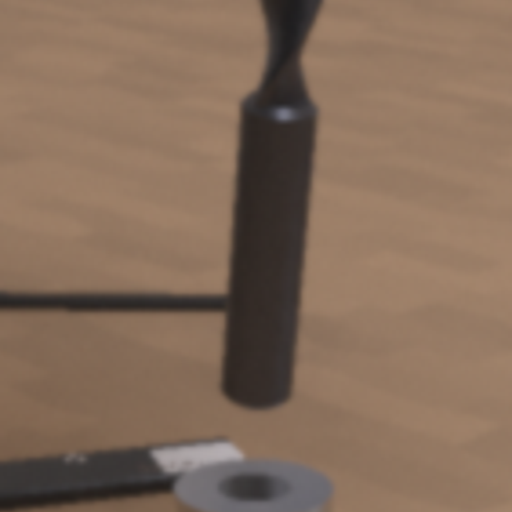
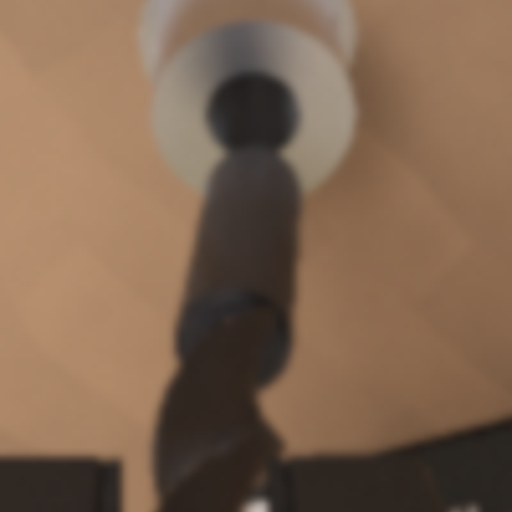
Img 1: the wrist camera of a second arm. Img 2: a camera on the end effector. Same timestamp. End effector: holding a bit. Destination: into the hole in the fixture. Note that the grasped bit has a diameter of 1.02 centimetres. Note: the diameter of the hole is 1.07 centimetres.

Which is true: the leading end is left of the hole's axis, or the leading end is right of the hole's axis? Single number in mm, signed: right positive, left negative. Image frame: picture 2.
-0.5
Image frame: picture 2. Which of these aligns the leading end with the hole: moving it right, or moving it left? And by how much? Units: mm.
0.5 mm right
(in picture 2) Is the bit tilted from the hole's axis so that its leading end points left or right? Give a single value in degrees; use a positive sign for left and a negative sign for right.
-4
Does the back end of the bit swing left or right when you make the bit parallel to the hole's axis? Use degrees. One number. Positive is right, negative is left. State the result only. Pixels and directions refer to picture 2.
+4
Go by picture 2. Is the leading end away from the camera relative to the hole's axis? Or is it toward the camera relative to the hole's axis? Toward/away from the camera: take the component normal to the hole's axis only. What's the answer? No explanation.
away
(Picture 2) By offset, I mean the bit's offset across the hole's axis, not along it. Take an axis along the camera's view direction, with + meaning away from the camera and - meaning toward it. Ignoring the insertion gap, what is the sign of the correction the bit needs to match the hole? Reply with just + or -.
-
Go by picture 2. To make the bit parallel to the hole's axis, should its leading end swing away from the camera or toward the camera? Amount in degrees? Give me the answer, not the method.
7° toward
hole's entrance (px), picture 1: (254, 487)
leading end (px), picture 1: (255, 397)
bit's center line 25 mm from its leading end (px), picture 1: (269, 228)
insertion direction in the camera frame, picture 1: [-0.02, 0.88, 0.48]
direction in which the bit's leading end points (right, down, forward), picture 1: [-0.10, 0.81, 0.58]
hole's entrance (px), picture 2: (253, 115)
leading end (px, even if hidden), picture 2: (254, 190)
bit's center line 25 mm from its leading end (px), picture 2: (242, 273)
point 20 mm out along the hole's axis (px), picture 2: (259, 192)
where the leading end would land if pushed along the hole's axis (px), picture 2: (250, 143)
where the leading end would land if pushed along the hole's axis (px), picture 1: (255, 478)
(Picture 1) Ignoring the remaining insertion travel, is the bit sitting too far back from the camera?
Yes.
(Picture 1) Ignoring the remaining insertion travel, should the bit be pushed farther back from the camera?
No.
